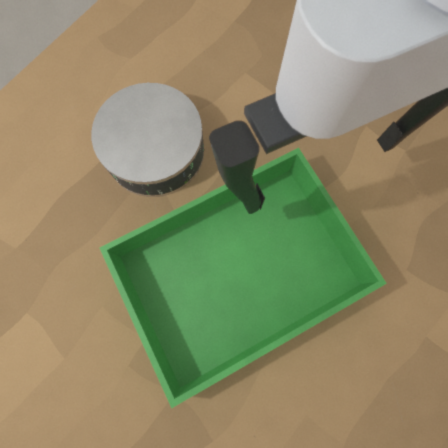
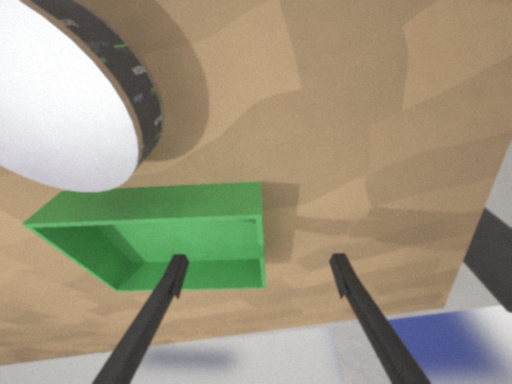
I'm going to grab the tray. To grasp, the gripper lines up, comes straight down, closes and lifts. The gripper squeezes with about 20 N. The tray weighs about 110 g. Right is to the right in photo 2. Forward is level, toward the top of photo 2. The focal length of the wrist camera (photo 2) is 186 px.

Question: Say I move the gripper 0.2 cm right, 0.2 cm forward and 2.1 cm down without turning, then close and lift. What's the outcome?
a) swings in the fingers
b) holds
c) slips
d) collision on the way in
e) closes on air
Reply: b

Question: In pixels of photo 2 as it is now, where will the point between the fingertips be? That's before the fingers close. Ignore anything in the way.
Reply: [261, 230]

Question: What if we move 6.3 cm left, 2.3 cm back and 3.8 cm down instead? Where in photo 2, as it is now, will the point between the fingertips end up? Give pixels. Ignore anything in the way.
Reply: [191, 232]

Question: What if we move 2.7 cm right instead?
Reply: [297, 257]

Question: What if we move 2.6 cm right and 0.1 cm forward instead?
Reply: [296, 257]

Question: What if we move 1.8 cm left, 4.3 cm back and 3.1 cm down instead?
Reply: [239, 251]
